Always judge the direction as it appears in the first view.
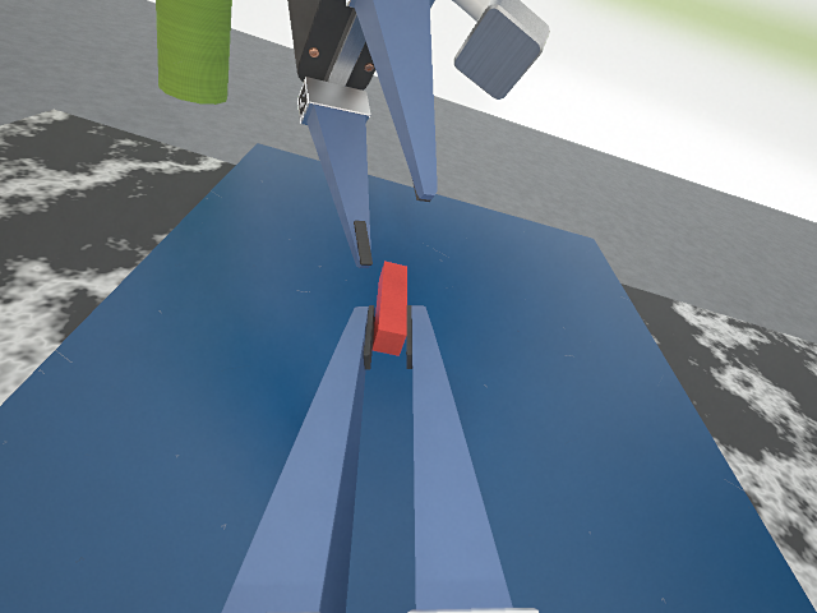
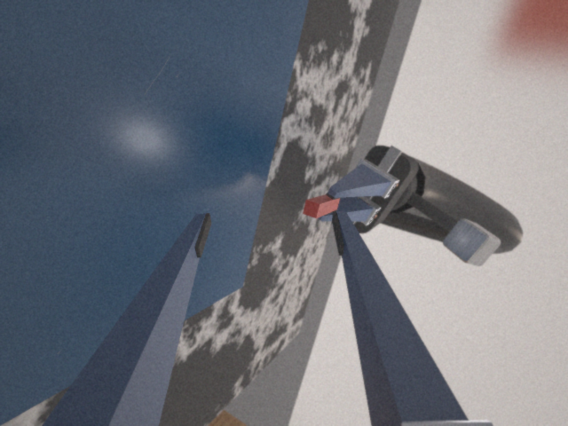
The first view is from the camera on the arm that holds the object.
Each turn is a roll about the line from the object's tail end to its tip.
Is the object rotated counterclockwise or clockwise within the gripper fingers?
Clockwise

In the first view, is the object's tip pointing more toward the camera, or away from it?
Away
